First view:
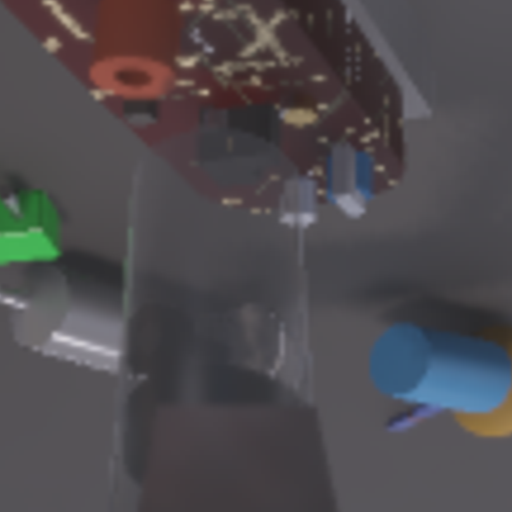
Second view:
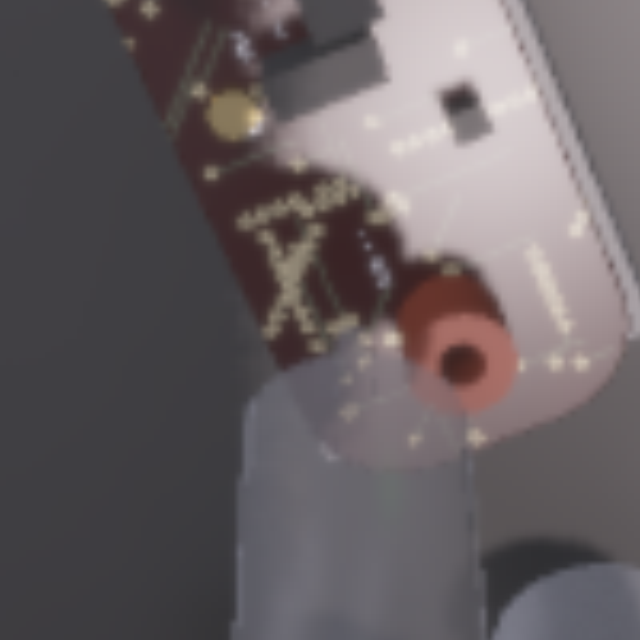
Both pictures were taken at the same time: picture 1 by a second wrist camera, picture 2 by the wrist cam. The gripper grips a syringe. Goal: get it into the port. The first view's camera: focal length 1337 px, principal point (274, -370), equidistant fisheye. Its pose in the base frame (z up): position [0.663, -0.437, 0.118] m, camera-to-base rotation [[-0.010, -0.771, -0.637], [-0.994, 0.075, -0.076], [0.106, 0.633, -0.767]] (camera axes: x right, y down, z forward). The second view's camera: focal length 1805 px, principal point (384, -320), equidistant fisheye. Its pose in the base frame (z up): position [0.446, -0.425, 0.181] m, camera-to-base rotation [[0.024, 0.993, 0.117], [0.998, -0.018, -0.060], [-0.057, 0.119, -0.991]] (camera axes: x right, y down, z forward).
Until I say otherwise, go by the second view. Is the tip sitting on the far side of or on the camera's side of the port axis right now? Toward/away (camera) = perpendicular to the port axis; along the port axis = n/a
Camera's side

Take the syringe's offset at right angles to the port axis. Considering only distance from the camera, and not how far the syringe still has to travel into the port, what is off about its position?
It is too close to the camera

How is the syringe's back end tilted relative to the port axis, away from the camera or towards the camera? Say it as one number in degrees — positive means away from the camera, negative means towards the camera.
19

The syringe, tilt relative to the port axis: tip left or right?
Right

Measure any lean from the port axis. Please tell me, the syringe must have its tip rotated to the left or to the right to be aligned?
To the left.
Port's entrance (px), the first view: (133, 78)
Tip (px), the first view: (217, 117)
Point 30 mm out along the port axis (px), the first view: (111, 316)
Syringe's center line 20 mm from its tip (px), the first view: (215, 242)
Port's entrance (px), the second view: (461, 365)
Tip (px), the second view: (354, 337)
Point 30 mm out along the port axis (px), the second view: (506, 530)
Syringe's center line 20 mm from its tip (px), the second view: (357, 506)
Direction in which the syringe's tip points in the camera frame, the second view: [-0.03, -0.39, 0.92]
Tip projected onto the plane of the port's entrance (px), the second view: (353, 326)
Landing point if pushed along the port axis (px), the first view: (218, 98)

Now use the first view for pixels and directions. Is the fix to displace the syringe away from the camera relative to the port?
No

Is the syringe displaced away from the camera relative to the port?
Yes
